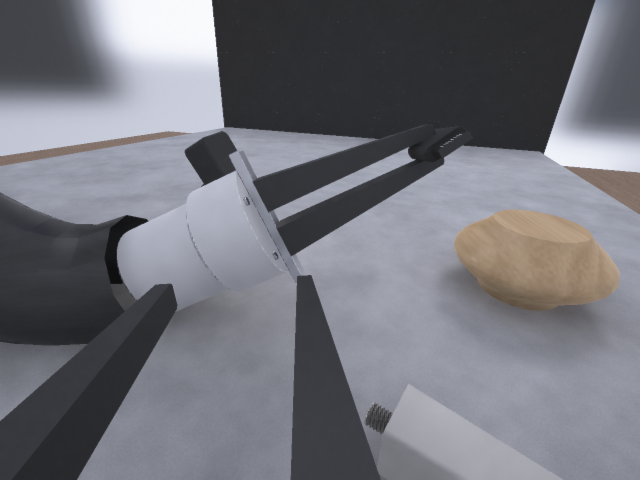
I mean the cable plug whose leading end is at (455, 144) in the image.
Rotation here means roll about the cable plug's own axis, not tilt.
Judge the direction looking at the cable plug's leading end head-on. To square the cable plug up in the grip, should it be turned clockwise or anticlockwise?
clockwise
